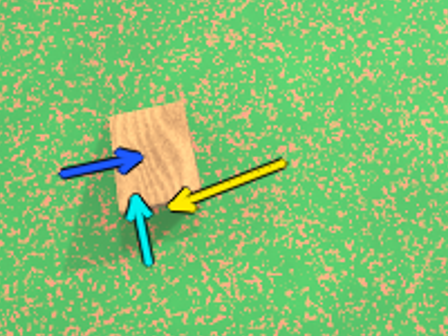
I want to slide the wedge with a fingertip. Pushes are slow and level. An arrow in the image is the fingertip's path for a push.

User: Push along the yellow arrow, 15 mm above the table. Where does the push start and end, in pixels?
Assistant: From [282, 163] to [173, 206]

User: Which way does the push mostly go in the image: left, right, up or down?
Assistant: left

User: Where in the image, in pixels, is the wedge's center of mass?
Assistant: [157, 168]

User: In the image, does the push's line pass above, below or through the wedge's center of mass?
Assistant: Below it

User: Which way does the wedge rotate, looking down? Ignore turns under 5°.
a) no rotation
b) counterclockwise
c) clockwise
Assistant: c
